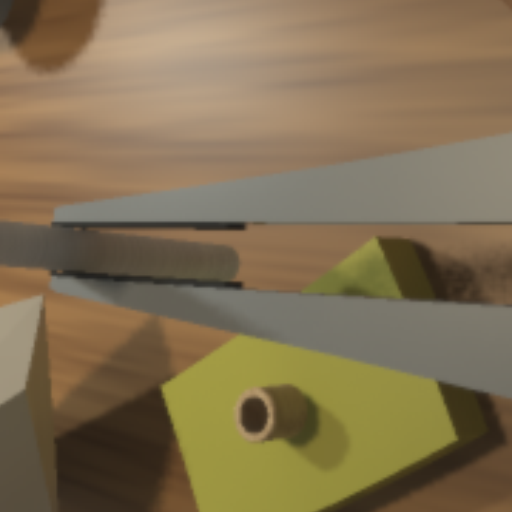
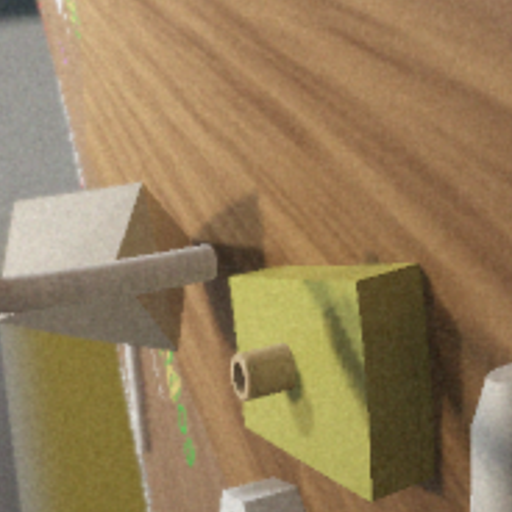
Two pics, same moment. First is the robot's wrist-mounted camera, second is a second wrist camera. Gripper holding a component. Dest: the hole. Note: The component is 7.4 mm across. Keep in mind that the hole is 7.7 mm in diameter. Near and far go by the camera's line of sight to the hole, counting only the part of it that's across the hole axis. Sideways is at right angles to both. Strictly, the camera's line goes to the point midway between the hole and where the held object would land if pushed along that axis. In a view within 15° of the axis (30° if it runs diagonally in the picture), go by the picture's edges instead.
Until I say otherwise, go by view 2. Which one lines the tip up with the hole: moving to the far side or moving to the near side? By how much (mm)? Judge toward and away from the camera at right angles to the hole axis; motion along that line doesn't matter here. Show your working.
View 2: tip at [210, 262], hole at [239, 378]
View 1: tip at [225, 263], hole at [253, 415]
Let g be the gap along the axis, d the offset away from view 2's camera, and s the offset downward in view 2
s ≈ -26.1 mm
In view 2 it looks 1.2 mm out along the axis: 0.95 g + 0.32 d + 0.03 s = 1.2
In view 1 it looks 2.6 mm out along the axis: 0.62 g + 0.7 d - 0.36 s = 2.6
Solving: g = 7.6 mm, d = -16.5 mm
Final answer: Far side, 16.5 mm

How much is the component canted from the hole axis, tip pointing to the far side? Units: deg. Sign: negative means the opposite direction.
+4

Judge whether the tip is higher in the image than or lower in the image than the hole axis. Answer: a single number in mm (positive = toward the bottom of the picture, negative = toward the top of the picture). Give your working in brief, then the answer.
Tip at [210, 262], hole at [239, 378]
Gap along the axis ≈ 7.4 mm
Pushed straight in, it lands at [243, 255]
Its miss has a component of 118.9 px toward the top of the picture
Scale that way ≈ 4.56 px/mm
Offset = 118.9 / 4.56 = 26.1 mm
Final answer: -26.1
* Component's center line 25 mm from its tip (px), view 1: [148, 256]
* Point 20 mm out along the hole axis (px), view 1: [191, 423]
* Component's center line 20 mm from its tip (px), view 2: [115, 279]
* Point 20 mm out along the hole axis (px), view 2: [152, 396]
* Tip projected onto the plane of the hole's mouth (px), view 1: [247, 264]

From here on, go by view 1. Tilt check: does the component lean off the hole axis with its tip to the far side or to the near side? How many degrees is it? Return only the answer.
Far side, 4°

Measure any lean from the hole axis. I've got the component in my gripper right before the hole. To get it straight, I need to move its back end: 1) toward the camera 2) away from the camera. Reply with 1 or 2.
2

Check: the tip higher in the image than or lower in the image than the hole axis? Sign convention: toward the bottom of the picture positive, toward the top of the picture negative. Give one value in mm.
-30.7

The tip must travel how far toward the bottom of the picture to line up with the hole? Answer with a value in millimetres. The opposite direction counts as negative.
+30.7
